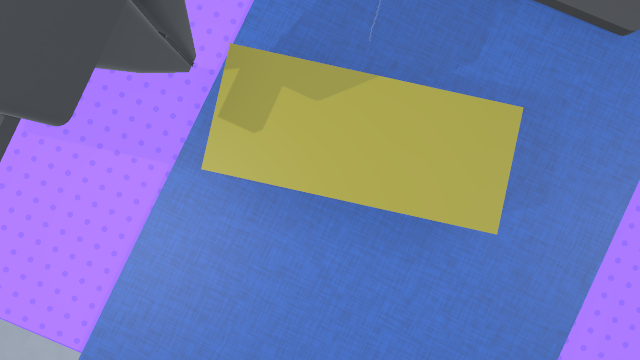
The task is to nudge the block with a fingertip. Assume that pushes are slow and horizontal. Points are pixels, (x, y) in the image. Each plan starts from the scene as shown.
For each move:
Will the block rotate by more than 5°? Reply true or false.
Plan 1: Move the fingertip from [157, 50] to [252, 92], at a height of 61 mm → false
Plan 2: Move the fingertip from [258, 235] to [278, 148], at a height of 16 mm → true
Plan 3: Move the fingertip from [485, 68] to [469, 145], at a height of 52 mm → true
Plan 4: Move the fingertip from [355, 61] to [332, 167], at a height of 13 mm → true
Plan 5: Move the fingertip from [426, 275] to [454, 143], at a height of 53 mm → true
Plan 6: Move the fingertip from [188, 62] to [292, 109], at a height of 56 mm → false
